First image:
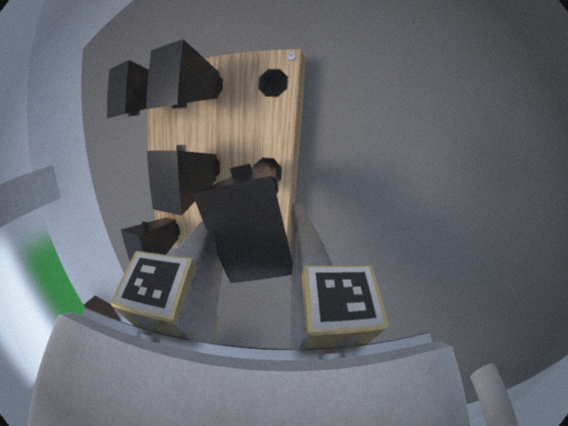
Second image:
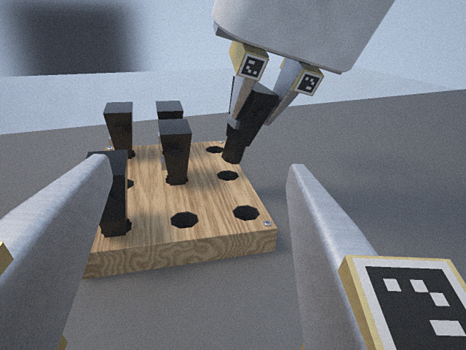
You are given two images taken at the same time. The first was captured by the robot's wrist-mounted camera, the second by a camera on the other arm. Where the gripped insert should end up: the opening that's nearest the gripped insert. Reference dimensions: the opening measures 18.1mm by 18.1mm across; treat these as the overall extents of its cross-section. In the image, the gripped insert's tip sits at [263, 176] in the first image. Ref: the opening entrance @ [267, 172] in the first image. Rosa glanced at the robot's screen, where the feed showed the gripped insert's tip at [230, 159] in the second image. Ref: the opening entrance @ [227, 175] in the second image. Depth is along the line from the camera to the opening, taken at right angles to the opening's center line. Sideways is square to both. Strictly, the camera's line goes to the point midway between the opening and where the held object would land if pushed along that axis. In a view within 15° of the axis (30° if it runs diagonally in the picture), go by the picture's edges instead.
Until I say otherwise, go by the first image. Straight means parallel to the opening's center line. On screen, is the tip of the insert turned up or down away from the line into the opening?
up

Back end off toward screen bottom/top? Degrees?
Toward screen bottom, 12°

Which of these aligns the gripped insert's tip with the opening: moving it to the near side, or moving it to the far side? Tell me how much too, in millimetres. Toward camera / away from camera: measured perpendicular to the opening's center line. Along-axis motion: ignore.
far side, 2.4 mm

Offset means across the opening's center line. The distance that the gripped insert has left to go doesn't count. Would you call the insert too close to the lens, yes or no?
Yes

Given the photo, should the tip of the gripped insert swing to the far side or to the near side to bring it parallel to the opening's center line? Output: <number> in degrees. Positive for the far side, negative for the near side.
-10

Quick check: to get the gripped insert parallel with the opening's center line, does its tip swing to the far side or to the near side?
near side
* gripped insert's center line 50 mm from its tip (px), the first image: [253, 214]
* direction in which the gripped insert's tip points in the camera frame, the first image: [-0.01, -0.44, 0.90]
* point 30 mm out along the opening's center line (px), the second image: [228, 144]
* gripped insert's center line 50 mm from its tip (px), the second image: [249, 105]
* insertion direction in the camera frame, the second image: [-0.04, 0.88, 0.47]
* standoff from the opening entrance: 15.3 mm
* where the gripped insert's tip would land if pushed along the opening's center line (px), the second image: [230, 174]
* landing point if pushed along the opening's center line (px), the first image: [271, 171]
